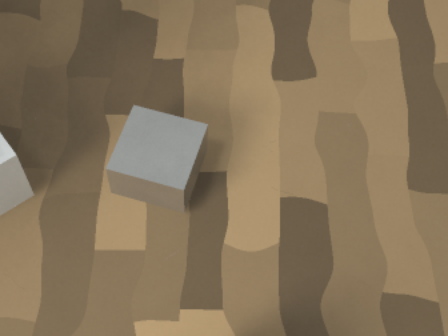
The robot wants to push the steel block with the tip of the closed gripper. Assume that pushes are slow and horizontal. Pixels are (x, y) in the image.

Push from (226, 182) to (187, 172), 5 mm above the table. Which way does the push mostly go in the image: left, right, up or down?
left

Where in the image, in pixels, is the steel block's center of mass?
(159, 159)

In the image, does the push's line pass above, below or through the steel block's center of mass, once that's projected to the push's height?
Through it

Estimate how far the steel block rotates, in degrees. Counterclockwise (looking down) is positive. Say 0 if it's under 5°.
0
